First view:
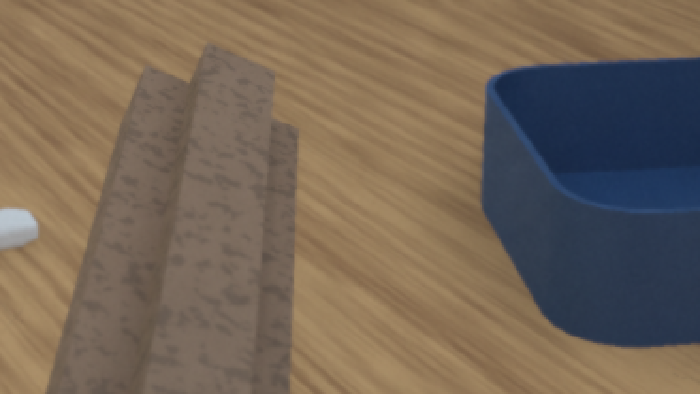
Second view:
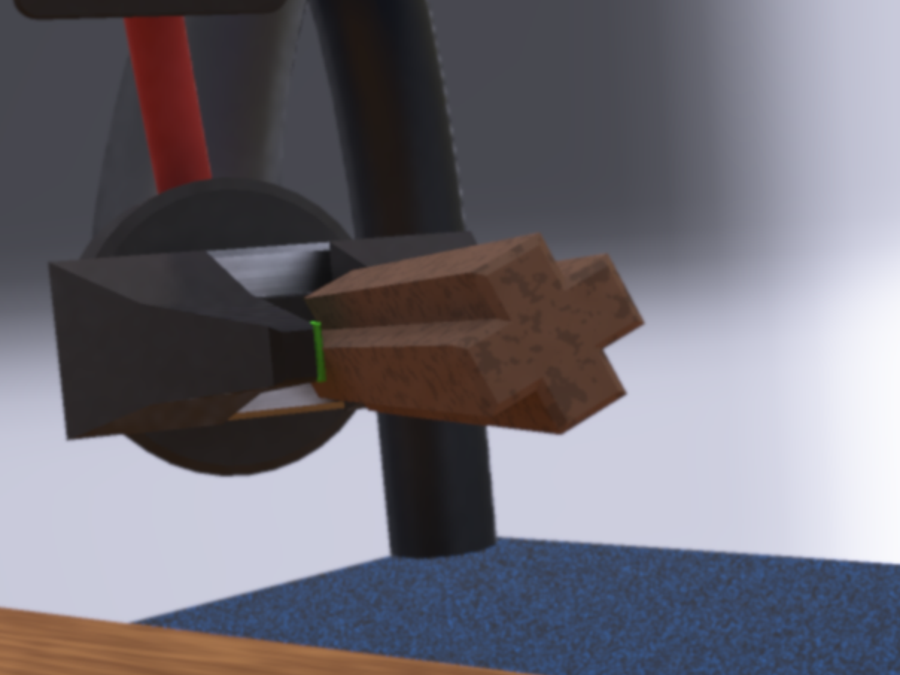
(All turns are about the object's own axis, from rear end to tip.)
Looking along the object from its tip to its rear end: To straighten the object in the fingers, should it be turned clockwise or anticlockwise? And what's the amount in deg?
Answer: clockwise, 24°

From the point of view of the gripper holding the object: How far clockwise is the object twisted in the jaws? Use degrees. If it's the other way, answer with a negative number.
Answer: 24

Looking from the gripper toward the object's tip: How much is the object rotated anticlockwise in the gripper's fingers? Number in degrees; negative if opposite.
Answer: -24
